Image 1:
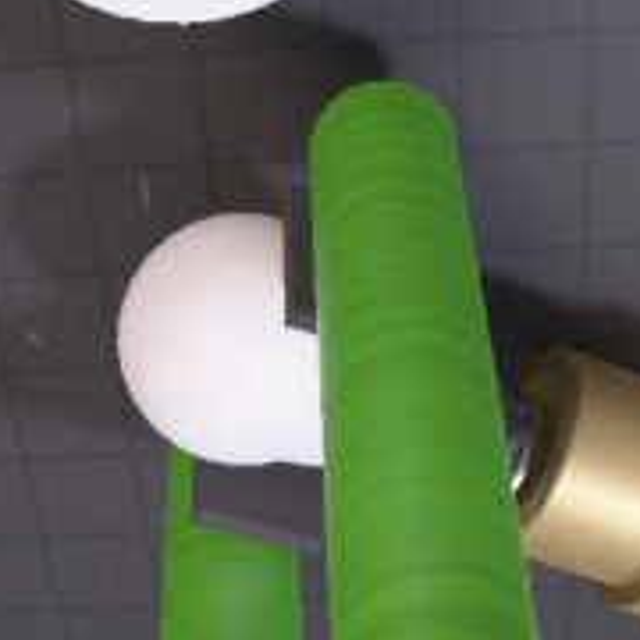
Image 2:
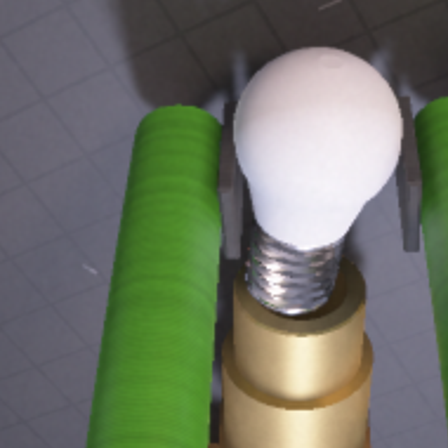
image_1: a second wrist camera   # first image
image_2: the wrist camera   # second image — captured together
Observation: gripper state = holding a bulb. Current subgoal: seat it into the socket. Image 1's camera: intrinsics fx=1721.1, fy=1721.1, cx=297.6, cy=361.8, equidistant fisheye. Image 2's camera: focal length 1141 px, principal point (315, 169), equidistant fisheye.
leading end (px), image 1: (499, 459)
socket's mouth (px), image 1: (523, 444)
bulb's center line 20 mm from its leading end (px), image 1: (326, 377)
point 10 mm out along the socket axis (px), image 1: (434, 411)
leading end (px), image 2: (289, 283)
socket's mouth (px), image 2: (300, 286)
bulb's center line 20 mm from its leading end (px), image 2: (308, 182)
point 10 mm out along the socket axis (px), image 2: (302, 238)
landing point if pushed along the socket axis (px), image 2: (288, 292)
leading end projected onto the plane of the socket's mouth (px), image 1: (516, 465)
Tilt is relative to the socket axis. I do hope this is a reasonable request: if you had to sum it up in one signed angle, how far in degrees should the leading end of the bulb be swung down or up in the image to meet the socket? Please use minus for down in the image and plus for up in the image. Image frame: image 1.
+5.2°
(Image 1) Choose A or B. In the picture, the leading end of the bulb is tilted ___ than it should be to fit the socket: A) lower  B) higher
A
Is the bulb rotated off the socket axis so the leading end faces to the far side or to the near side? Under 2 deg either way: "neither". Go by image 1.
far side
